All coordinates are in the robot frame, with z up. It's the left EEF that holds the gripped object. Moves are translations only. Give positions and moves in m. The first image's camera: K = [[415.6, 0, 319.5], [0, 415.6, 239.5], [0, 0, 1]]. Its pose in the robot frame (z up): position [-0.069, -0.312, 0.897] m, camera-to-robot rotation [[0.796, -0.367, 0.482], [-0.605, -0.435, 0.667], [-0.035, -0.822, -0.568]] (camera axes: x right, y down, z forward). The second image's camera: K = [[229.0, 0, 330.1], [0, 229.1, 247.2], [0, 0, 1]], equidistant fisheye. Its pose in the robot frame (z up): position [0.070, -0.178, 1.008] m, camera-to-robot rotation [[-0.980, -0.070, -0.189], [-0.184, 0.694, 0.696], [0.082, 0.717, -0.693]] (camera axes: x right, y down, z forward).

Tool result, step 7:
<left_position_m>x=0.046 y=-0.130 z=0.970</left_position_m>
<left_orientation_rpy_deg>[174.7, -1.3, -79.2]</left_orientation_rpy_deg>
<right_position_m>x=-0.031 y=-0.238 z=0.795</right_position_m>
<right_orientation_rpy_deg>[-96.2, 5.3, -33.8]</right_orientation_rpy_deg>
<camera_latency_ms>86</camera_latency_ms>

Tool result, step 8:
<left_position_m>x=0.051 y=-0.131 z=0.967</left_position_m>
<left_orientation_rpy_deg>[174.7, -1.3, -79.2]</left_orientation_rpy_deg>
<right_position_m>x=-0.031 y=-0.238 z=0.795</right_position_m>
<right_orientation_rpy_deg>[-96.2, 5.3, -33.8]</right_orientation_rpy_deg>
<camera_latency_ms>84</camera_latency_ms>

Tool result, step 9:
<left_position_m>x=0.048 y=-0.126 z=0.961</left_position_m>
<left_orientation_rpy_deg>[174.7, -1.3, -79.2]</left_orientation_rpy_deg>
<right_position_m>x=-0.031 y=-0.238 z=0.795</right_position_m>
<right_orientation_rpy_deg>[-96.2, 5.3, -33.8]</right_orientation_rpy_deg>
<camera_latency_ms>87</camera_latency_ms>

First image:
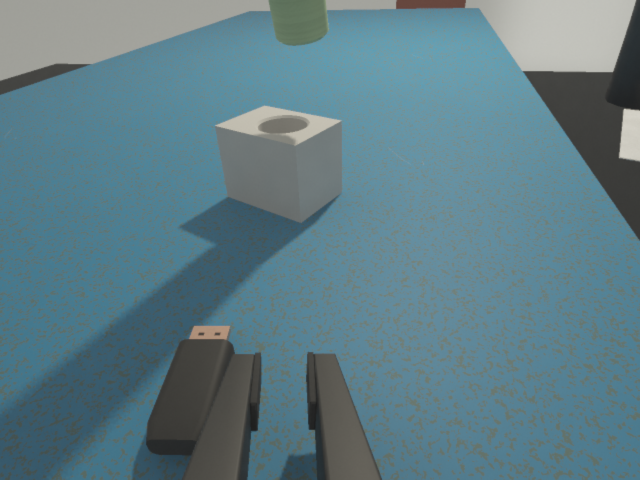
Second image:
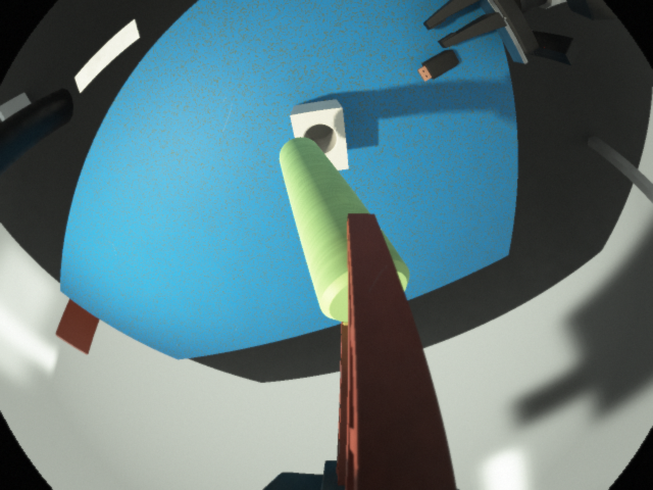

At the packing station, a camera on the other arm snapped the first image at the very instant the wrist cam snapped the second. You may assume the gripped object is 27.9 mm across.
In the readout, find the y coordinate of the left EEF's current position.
-0.126 m

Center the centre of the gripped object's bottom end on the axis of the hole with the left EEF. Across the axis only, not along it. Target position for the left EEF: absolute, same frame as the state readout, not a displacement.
x=0.032 y=-0.125 z=0.961
